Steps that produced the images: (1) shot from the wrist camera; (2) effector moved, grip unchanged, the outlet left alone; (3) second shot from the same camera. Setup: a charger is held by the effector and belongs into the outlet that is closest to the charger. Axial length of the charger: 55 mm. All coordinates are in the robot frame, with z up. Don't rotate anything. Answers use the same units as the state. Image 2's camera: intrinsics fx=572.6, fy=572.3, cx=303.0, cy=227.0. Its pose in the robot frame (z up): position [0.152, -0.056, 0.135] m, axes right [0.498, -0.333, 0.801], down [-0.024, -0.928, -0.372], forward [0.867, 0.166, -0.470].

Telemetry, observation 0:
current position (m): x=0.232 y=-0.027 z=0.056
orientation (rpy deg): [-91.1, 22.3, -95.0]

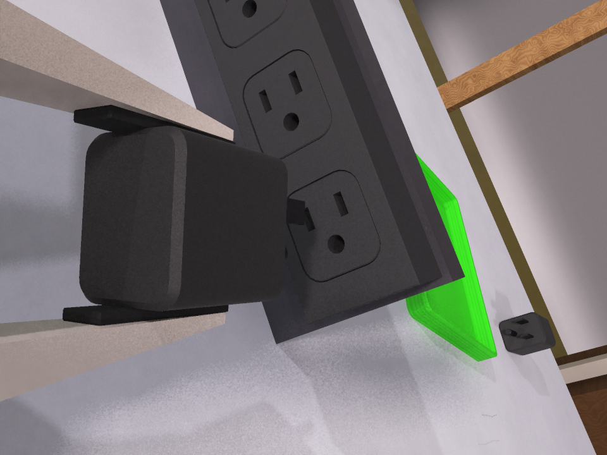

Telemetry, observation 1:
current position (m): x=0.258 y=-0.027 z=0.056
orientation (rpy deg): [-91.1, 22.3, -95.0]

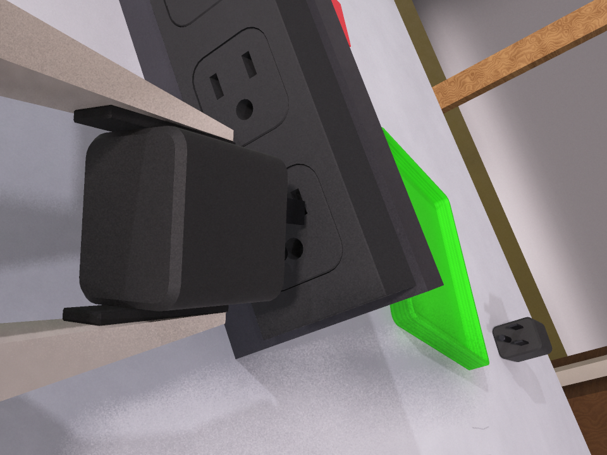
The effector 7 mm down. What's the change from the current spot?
x=0.000 y=0.000 z=-0.007
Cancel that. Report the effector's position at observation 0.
x=0.232 y=-0.027 z=0.056
